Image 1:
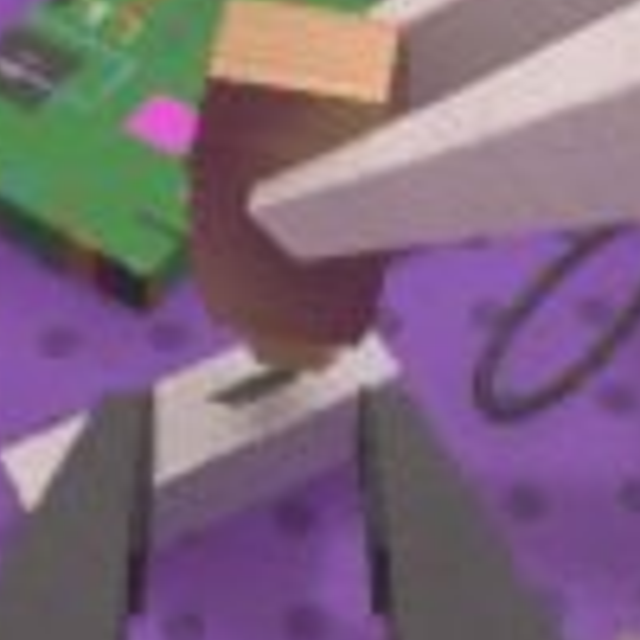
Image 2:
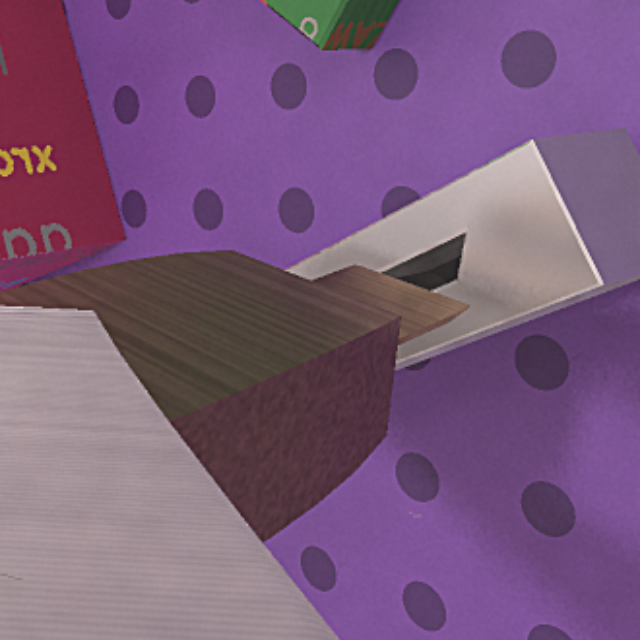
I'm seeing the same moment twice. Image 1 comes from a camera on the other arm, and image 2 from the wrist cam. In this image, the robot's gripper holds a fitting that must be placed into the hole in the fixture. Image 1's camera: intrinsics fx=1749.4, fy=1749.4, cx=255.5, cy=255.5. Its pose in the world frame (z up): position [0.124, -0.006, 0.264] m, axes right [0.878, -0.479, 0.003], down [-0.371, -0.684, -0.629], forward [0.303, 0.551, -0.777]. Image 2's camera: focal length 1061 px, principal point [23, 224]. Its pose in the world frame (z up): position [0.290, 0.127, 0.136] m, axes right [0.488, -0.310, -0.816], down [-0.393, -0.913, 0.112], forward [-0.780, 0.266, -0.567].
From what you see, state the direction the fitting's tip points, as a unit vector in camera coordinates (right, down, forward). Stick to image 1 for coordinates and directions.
[-0.01, 0.55, 0.84]
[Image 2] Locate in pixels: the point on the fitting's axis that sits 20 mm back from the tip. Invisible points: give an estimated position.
[299, 340]
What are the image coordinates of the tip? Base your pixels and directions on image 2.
[410, 294]
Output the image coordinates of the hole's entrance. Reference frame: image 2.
[407, 280]
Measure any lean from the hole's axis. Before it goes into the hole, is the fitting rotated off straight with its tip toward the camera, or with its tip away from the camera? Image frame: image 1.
It's rotated with its tip away from the camera.
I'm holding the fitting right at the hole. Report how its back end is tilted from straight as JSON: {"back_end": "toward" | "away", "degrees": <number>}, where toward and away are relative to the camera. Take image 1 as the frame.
{"back_end": "toward", "degrees": 6}
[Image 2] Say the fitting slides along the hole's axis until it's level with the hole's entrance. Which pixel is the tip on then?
[441, 286]
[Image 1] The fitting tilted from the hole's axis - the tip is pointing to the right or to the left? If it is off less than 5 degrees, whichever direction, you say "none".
none
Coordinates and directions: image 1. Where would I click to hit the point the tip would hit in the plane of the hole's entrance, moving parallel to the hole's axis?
[289, 383]
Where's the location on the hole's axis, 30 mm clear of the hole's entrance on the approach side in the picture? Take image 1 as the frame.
[262, 272]
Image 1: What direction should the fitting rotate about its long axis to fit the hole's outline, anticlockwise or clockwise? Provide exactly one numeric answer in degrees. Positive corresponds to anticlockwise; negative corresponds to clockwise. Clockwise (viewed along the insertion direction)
39
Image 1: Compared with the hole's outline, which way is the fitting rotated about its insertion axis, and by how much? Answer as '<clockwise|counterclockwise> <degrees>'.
clockwise 39
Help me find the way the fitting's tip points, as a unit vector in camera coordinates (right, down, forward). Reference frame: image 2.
[0.80, -0.21, 0.55]
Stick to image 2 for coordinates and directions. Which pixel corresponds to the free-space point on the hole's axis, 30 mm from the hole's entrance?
[240, 319]
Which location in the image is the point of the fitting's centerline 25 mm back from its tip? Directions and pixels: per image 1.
[293, 282]
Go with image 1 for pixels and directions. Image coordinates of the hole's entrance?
[261, 382]
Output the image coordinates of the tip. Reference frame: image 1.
[289, 362]
